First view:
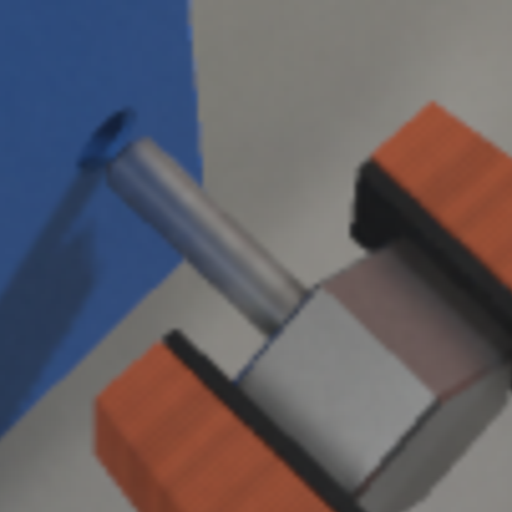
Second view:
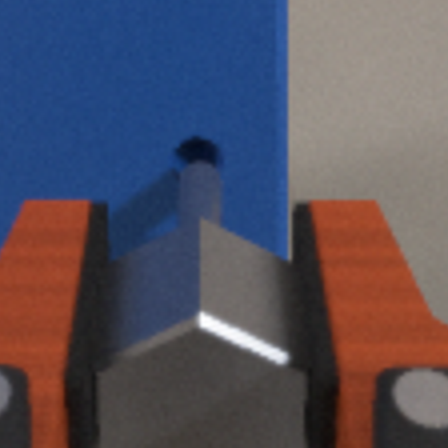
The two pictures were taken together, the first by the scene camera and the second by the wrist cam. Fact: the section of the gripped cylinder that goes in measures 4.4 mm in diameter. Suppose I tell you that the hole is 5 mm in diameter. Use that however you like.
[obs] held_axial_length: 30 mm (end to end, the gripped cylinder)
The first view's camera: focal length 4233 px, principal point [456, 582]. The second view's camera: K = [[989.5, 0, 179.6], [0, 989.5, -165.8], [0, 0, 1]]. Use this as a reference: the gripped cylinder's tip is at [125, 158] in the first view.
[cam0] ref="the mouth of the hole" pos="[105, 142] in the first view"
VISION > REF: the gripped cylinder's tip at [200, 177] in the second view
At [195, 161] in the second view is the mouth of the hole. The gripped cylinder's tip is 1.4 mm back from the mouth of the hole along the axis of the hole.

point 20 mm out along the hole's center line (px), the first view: [317, 321]
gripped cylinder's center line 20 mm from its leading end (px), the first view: [327, 352]
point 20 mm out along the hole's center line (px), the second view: [206, 289]
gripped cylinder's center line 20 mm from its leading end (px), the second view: [200, 320]
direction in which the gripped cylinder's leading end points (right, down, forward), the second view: [0.02, -0.28, 0.96]
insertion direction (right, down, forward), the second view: [-0.03, -0.24, 0.97]
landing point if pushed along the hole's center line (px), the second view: [199, 170]
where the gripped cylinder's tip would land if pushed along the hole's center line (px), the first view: [110, 145]

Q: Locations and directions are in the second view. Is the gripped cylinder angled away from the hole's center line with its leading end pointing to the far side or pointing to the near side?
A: near side

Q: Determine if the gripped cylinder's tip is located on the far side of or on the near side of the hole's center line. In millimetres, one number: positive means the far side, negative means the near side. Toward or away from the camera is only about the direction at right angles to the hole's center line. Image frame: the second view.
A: 1

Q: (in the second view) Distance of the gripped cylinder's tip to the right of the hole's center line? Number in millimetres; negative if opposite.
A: 0

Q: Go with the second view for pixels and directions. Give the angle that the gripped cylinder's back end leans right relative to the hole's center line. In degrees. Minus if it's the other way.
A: -3

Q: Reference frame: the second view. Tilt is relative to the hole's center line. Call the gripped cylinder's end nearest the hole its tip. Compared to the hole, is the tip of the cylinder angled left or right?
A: Right.

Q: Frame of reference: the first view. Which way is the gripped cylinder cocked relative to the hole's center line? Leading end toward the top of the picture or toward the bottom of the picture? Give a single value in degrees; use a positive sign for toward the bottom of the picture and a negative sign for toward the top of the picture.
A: -3
